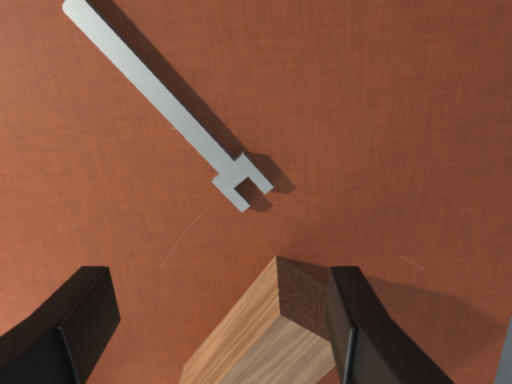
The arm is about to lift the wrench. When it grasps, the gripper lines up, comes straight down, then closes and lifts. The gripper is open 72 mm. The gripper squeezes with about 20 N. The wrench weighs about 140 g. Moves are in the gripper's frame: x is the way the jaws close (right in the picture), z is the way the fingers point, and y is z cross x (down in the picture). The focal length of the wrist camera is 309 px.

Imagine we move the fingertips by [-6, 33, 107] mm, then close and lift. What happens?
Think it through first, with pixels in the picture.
Open fingertips: [183, 228] and [285, 228]
Their height above the table: 9 mm
Way in: clear.
Between the pads: nothing. They close 2 mm short of it.
Answer: The fingers miss it, and close on air.

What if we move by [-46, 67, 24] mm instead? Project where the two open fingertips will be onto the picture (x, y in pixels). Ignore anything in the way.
[70, 369] and [214, 370]

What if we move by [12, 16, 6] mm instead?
[161, 316] and [352, 317]

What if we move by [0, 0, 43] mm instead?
[155, 232] and [309, 231]

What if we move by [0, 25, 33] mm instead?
[156, 289] and [309, 289]

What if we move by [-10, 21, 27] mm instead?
[129, 290] and [289, 290]

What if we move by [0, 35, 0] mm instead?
[132, 368] and [320, 369]
